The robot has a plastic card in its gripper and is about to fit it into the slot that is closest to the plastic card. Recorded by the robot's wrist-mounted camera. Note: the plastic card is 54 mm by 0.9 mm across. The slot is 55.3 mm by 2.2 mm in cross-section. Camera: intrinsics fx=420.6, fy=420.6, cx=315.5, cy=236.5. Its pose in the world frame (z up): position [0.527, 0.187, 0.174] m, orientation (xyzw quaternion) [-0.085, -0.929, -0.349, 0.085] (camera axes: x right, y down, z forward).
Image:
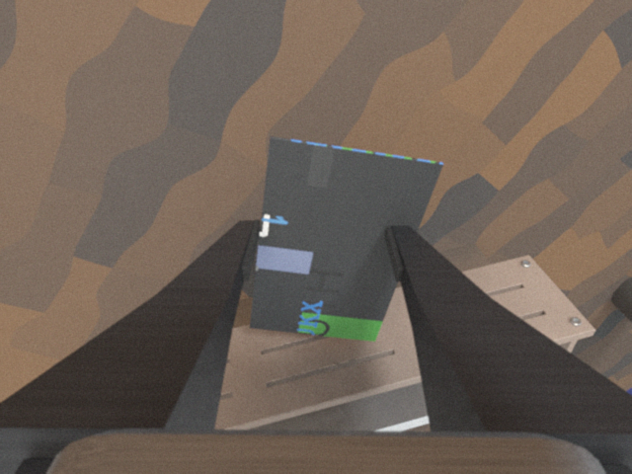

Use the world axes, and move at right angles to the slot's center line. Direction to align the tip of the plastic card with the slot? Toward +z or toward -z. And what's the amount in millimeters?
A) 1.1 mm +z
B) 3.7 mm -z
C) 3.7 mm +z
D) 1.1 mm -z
B

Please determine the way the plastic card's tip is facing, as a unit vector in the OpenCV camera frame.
[-0.16, 0.79, 0.59]

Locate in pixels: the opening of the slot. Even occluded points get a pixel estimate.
[322, 336]

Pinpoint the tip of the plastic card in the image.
[313, 334]

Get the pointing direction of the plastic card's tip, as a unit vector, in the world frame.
[0.27, 0.96, 0.03]

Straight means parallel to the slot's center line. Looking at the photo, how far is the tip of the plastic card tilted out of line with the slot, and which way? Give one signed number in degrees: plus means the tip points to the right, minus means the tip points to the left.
-16°

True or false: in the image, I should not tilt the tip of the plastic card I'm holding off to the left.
True

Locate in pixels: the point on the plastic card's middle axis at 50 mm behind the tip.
[335, 242]

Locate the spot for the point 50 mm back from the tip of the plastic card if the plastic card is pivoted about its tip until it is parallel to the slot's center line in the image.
[296, 249]

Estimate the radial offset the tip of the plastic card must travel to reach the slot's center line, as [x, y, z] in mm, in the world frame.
[-3.9, 0.0, -3.7]

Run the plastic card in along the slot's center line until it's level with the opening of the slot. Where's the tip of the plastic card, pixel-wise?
[315, 345]

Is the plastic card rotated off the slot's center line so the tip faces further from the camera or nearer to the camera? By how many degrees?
Nearer, 3°

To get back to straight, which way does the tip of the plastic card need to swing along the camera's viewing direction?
Away from the camera

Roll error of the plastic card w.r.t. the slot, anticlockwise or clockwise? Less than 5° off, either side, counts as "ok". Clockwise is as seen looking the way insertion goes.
Clockwise

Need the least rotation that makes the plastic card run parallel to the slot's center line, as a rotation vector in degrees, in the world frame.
[-2, 0, 16]

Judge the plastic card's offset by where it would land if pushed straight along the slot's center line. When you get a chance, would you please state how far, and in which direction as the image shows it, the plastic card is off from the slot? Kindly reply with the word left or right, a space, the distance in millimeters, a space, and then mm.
left 3.6 mm

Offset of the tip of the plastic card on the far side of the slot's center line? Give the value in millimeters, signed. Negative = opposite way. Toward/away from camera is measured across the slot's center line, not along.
-4.0

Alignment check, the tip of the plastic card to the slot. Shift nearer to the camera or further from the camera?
Further

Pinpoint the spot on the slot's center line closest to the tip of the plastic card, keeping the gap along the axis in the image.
[320, 325]

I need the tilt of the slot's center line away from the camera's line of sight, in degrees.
35°
